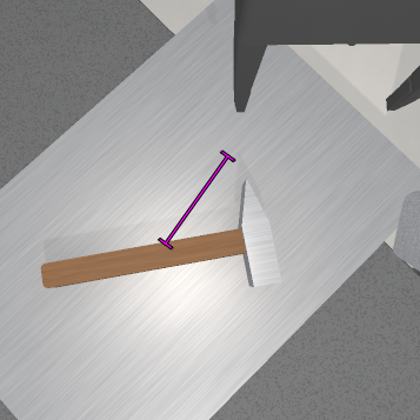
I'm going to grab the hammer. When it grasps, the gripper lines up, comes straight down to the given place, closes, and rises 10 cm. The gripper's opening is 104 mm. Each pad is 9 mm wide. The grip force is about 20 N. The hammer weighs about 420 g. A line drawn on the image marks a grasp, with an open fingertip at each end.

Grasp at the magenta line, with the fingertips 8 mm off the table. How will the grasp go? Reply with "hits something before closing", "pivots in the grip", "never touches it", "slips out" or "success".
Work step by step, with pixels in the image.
Open fingertips: (165, 243) and (227, 156)
Way in: a finger hits the hammer at (163, 242).
Answer: hits something before closing
